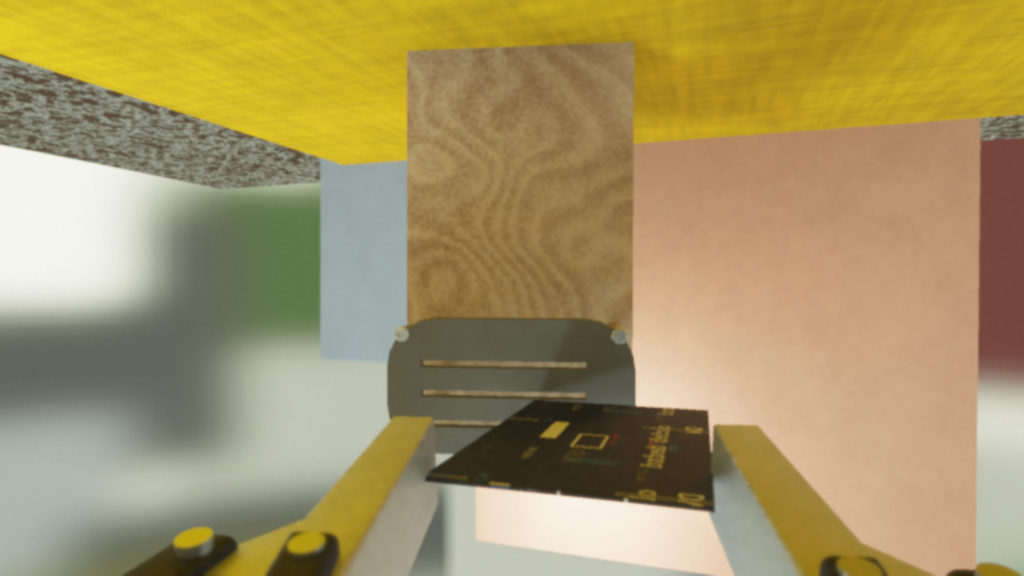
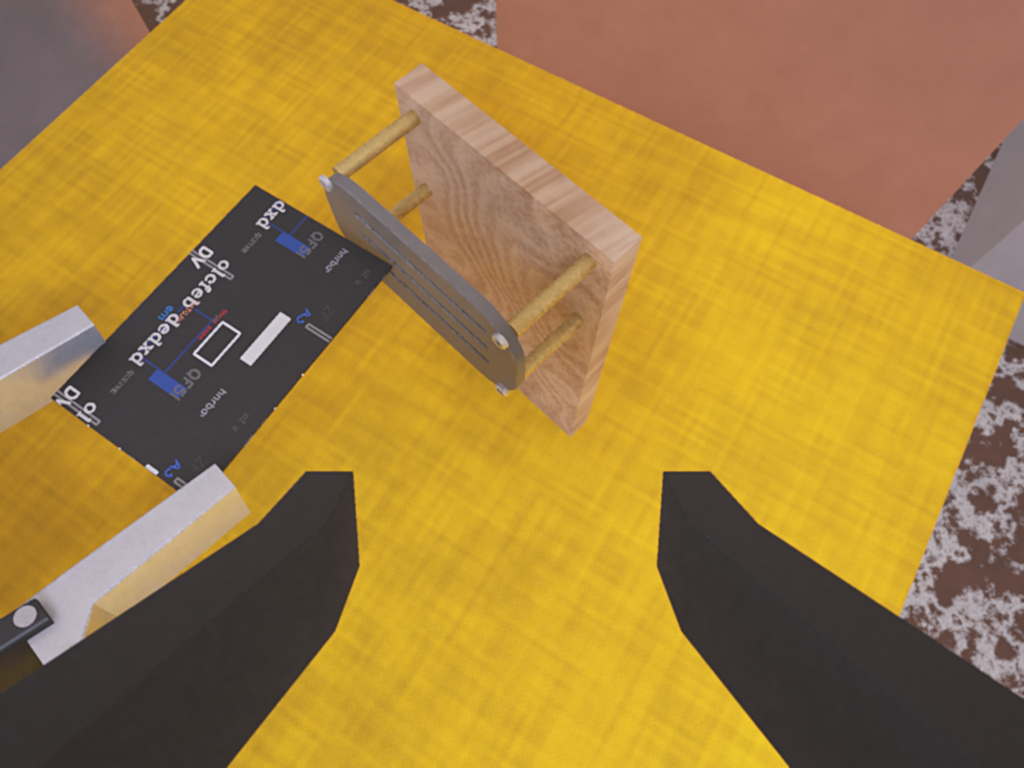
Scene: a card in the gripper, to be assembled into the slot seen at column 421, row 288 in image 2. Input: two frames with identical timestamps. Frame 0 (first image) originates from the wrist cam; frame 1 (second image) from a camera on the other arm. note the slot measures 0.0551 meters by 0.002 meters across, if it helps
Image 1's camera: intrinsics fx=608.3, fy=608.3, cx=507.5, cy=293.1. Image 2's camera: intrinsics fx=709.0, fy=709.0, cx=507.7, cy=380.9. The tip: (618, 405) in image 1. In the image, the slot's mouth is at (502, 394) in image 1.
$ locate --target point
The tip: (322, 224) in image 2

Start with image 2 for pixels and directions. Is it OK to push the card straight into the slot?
Not yet. Tilt the card's tail end 10 degrees up in the image and 6 degrees farther from the camera, pivoting on its tip. Move the card 33 mm down in the image and 18 mm closer to the camera. Then guide it straight in.
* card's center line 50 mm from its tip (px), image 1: (590, 444)
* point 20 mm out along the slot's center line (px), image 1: (494, 406)
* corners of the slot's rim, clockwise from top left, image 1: (422, 390), (584, 393), (584, 399), (422, 396)
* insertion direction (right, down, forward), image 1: [0.10, -0.01, 0.99]
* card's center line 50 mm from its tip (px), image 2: (211, 348)
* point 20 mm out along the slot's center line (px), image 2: (371, 331)
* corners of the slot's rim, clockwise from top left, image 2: (361, 232), (485, 345), (486, 348), (363, 235)
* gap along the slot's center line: 7 mm
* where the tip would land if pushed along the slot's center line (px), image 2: (339, 211)
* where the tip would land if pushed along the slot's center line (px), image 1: (616, 401)
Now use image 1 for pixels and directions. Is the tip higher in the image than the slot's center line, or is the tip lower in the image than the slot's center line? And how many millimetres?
lower, 2 mm
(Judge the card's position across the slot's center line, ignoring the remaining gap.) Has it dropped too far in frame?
Yes
